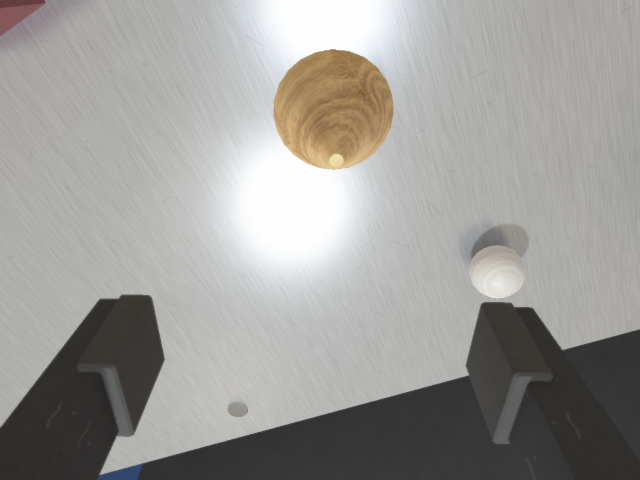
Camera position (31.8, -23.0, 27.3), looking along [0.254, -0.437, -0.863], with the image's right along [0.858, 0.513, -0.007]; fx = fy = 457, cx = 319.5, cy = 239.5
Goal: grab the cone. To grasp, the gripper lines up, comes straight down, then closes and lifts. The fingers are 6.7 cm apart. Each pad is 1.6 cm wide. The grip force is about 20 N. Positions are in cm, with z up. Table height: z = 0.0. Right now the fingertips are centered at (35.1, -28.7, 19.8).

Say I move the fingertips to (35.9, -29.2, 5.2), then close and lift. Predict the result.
It's held firmly, and lifts cleanly.

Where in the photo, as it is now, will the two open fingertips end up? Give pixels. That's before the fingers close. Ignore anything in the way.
(261, 144) and (396, 147)

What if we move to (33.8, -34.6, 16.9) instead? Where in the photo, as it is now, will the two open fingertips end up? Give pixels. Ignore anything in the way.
(82, 371) and (294, 375)

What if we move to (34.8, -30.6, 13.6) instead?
(186, 239) and (379, 243)

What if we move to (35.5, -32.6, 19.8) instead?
(121, 434) and (386, 439)
